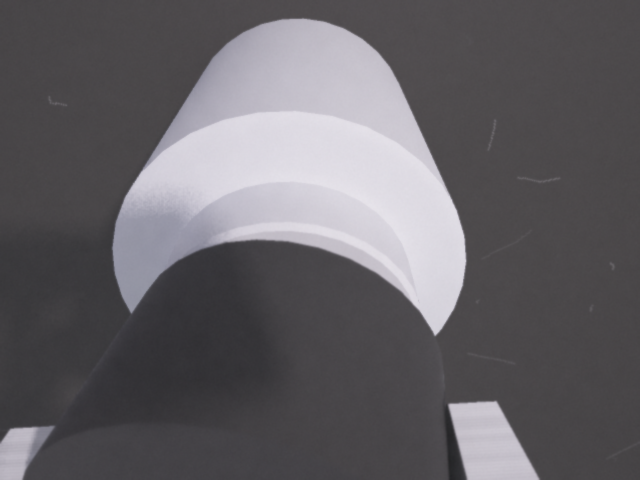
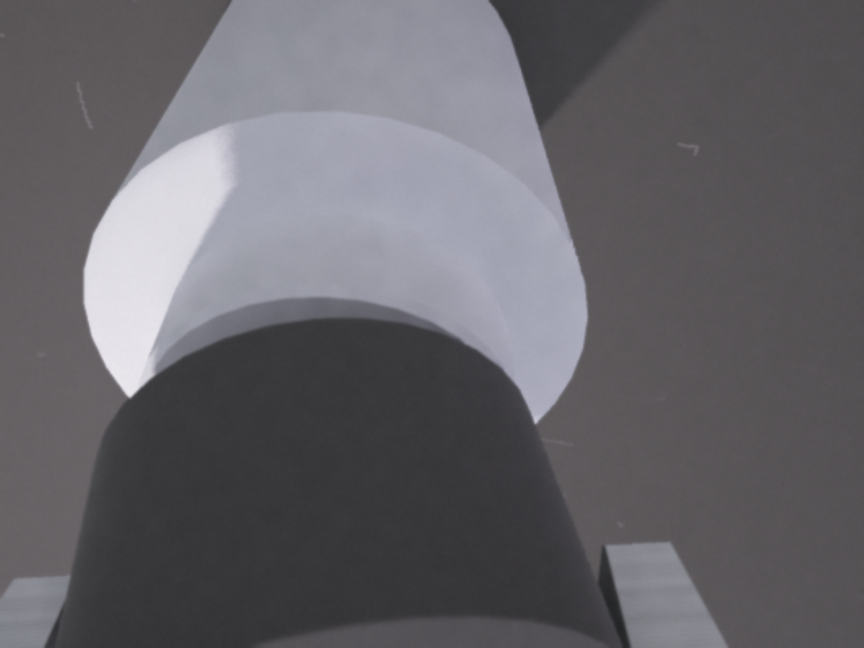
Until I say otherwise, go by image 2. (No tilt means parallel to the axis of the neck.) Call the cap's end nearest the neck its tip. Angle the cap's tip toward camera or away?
toward
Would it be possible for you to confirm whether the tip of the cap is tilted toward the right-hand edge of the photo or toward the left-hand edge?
It is tilted toward the left-hand edge.
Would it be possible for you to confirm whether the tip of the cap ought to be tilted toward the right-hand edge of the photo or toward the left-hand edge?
It ought to be tilted toward the right-hand edge.
